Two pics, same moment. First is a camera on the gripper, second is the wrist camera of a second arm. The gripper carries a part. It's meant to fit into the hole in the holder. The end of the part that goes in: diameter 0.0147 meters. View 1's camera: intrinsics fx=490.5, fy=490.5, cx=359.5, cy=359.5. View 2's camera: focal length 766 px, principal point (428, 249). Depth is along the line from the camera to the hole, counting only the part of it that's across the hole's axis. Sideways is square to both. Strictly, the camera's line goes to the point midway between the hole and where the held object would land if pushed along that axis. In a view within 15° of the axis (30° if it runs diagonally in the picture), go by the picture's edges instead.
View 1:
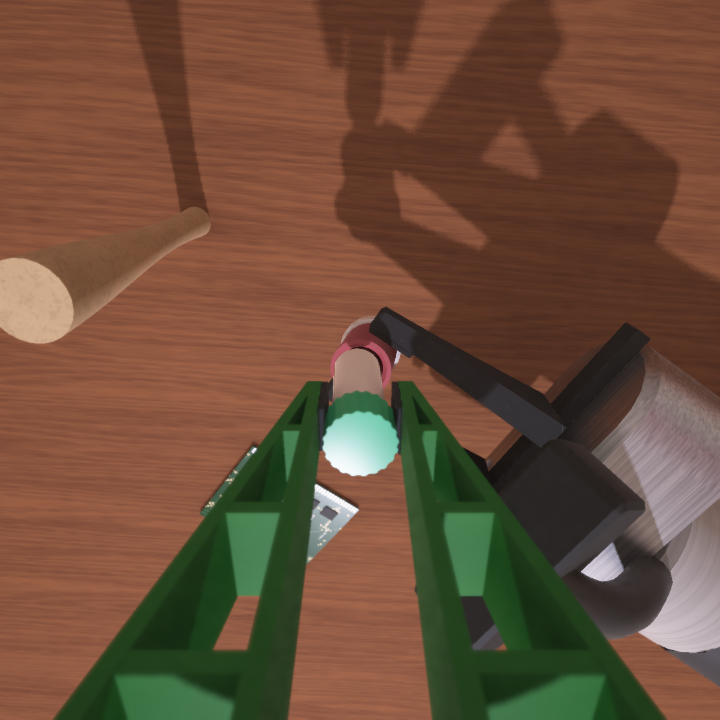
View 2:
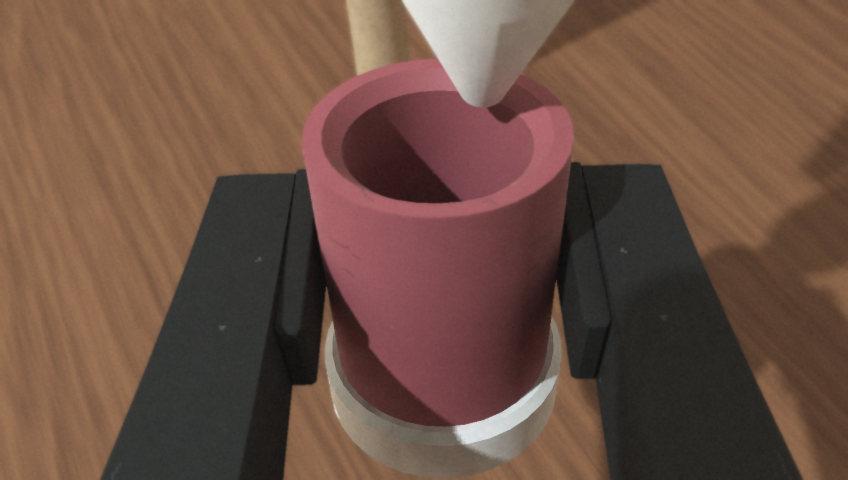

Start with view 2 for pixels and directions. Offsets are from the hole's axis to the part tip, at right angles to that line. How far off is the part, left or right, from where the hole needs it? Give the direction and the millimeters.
3.7 mm right

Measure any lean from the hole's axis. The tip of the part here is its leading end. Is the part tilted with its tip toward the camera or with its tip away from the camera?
It's tilted 12° with its tip away from the camera.

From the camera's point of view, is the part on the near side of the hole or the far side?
The far side.
